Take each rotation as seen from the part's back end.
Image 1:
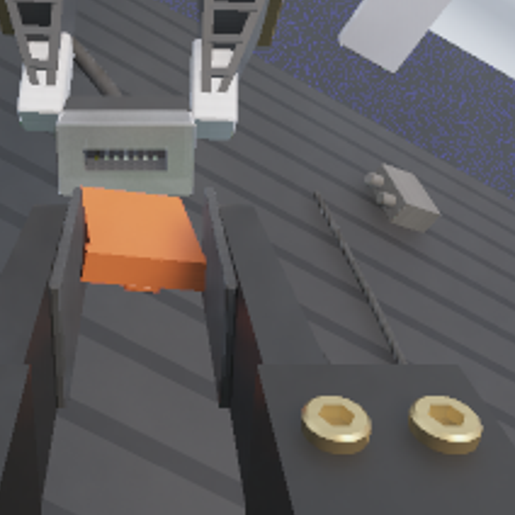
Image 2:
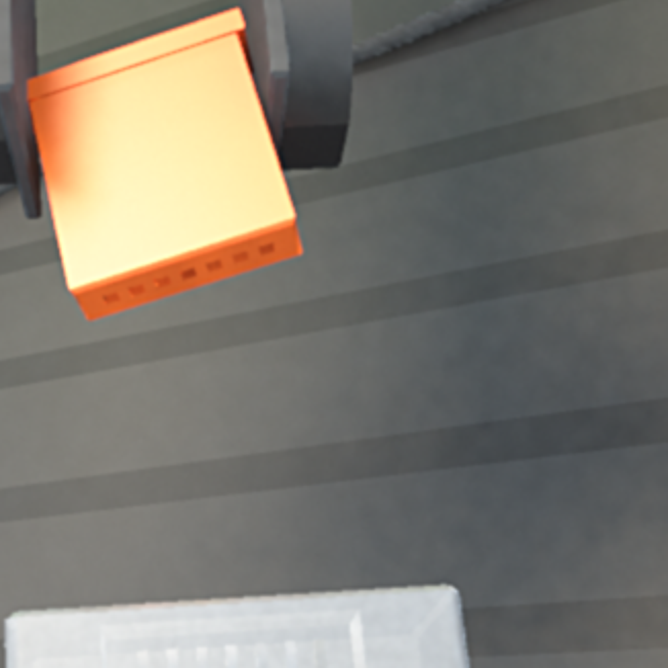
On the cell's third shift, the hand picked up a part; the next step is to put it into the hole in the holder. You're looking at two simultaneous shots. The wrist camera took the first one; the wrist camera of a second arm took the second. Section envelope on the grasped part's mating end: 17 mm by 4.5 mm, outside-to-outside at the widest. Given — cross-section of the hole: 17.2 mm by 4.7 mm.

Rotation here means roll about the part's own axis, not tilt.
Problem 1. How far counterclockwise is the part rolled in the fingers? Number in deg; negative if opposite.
-12

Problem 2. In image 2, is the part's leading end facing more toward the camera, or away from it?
toward
